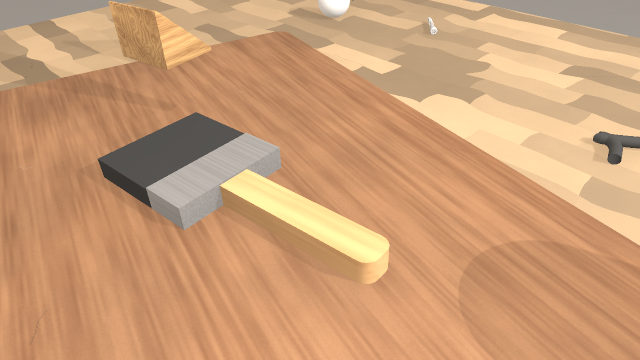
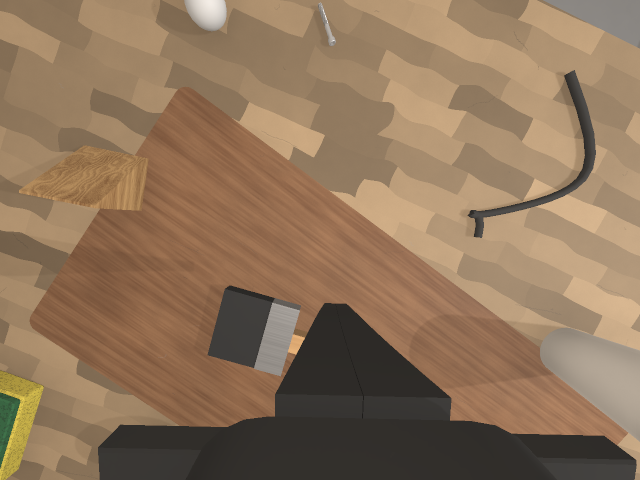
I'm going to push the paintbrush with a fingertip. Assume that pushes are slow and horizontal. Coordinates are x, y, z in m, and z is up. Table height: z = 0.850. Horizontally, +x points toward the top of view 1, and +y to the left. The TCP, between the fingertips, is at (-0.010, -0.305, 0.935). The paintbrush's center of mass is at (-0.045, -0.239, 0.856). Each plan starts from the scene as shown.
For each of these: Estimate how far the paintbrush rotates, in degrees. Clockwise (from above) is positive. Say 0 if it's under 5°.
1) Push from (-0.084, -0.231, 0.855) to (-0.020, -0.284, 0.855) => -43
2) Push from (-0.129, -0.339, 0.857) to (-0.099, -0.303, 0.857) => 0
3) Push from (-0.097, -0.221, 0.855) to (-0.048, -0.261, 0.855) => -19
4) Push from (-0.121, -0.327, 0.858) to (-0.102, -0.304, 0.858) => 0
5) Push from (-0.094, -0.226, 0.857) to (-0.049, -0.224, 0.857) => 14
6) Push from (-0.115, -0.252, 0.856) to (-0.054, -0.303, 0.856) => -30
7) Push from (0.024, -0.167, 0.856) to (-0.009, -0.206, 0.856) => 0
